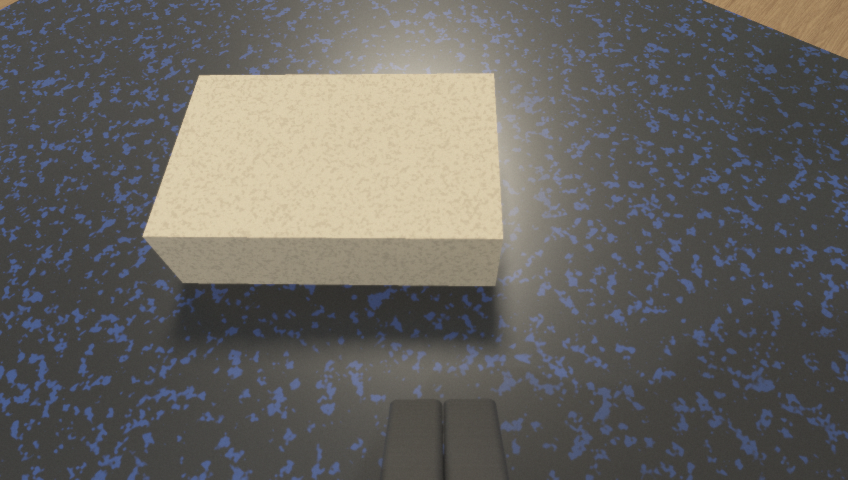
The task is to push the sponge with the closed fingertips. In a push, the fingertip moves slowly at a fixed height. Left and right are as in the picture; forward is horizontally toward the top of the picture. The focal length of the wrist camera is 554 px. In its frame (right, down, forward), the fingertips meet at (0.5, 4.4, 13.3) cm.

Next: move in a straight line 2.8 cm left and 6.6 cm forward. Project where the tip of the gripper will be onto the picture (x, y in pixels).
(348, 200)

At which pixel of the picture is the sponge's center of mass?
(341, 176)

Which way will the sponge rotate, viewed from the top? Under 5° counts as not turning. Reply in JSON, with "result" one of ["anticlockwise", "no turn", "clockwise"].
{"result": "no turn"}
